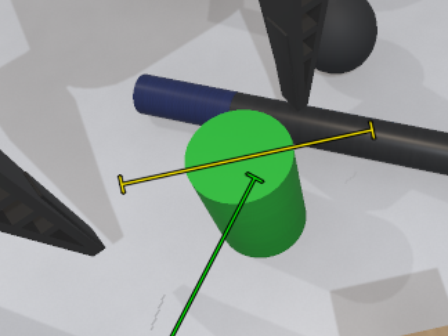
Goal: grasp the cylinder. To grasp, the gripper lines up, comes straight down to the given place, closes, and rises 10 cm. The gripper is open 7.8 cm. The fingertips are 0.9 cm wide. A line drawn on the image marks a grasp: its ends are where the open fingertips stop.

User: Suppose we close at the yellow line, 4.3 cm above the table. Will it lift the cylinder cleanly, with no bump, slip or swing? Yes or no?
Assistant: Yes
